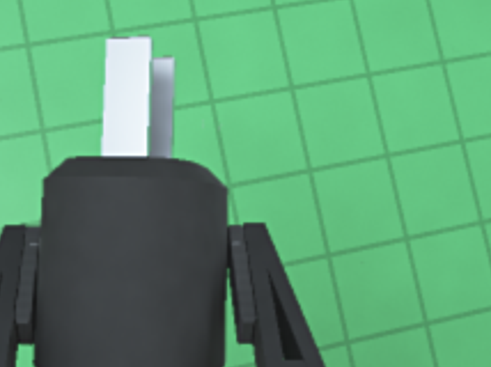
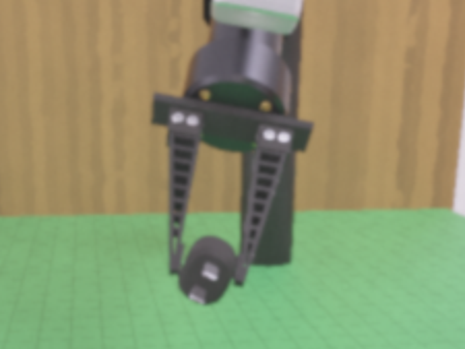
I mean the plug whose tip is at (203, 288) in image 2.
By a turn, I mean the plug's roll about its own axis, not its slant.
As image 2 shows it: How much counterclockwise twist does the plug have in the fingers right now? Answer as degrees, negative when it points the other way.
-17
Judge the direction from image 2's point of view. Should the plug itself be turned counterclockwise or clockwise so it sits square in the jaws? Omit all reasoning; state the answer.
Counterclockwise
